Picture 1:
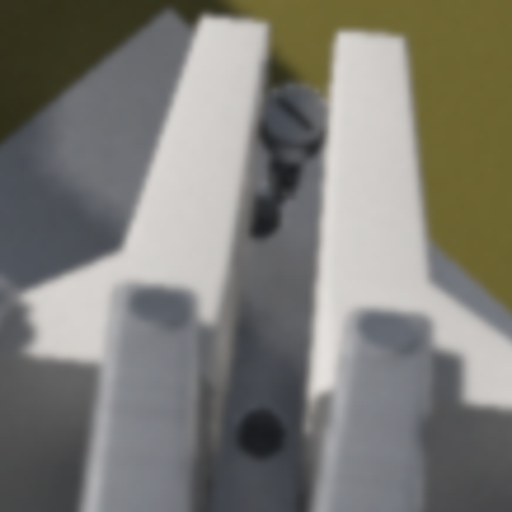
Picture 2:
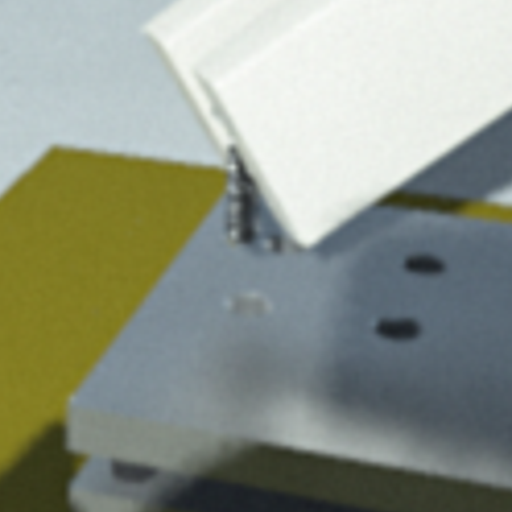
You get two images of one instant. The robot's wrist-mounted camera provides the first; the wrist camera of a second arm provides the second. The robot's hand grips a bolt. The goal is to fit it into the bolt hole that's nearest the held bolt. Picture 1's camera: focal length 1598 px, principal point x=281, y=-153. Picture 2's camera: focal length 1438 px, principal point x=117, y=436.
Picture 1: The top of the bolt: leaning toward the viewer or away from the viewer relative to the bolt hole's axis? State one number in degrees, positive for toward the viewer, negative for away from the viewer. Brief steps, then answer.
If it were straight, the bolt would be seen about 25° from end-on
It's seen about 25° from end-on
Its top leans 25 - 25 = 0°
Answer: 0
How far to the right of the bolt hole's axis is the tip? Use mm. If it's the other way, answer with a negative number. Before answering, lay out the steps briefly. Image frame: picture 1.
Tip at x=280, y=189, bolt hole at x=260, y=216
Gap along the axis ≈ 7.4 mm
Pushed straight in, it lands at x=278, y=216
Its miss has a component of 17.7 px to the right
Scale that way ≈ 8.45 px/mm
Offset = 17.7 / 8.45 = 2.1 mm
Answer: 2.1
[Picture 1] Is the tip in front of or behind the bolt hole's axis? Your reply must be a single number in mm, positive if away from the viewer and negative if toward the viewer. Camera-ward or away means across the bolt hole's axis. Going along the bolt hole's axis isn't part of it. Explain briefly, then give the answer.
Picture 1: tip at x=280, y=189, bolt hole at x=260, y=216
Picture 2: tip at x=241, y=240, bolt hole at x=248, y=304
Let g be the gap along the axis, d the offset away from picture 1's camera, and s the offset to the right in picture 1
s ≈ 2.1 mm
In picture 1 it looks 3.2 mm out along the axis: 0.4 g + 0.92 d - 0.01 s = 3.2
In picture 2 it looks 7.4 mm out along the axis: 0.89 g - 0.2 d + 0.41 s = 7.4
Solving: g = 7.4 mm, d = 0.3 mm
Answer: 0.3
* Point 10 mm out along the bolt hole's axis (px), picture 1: x=263, y=180
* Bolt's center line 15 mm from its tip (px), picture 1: x=292, y=131
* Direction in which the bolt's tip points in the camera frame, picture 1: [-0.08, 0.60, 0.80]
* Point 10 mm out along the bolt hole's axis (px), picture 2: x=252, y=226
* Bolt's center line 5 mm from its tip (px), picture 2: x=243, y=200
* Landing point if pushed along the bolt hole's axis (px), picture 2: x=239, y=297
